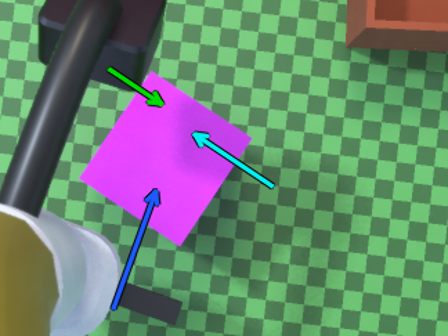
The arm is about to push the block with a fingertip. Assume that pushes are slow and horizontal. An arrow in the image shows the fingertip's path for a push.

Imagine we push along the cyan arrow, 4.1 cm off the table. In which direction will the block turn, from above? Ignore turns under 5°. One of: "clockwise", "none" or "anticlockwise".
anticlockwise
